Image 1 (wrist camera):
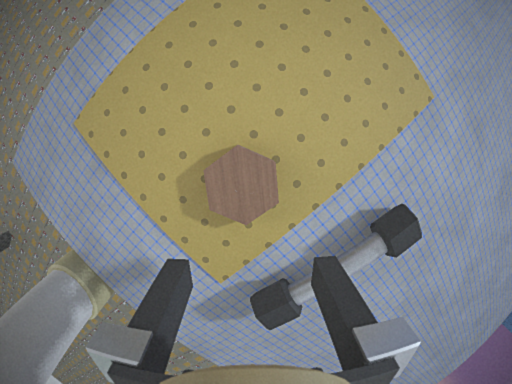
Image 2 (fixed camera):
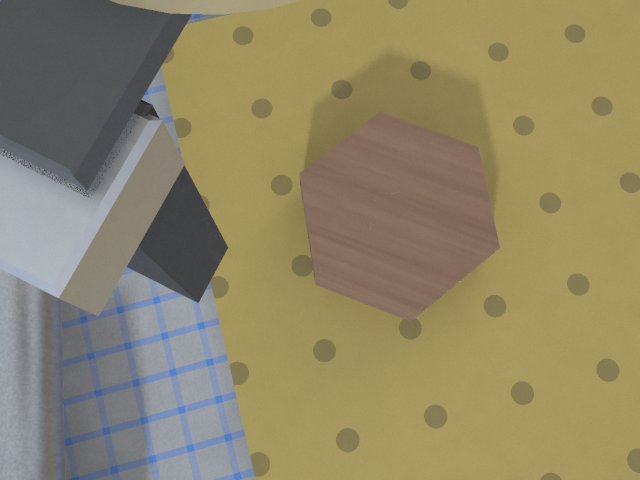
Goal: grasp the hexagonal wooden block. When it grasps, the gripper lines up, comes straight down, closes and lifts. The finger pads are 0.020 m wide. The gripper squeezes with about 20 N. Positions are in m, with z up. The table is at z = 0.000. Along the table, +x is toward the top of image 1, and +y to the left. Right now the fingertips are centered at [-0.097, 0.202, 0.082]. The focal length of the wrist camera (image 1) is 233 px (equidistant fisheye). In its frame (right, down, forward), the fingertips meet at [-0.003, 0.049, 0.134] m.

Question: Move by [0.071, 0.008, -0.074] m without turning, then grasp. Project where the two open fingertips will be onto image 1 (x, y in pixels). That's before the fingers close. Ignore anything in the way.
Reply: [197, 147] and [286, 146]

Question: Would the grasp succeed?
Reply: No.

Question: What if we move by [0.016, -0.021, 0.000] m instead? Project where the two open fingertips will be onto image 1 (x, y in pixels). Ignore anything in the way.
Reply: [224, 252] and [348, 246]

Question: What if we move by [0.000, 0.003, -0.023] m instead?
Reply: [195, 254] and [300, 253]

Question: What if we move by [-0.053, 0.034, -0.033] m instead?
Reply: [169, 299] and [255, 302]

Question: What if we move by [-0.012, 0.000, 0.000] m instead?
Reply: [193, 288] and [309, 286]

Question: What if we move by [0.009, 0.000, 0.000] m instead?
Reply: [189, 260] and [313, 258]

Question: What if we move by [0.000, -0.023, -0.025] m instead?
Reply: [231, 254] and [334, 250]

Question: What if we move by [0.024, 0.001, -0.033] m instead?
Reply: [196, 218] and [302, 216]

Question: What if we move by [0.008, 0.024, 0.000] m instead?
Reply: [152, 259] and [273, 261]
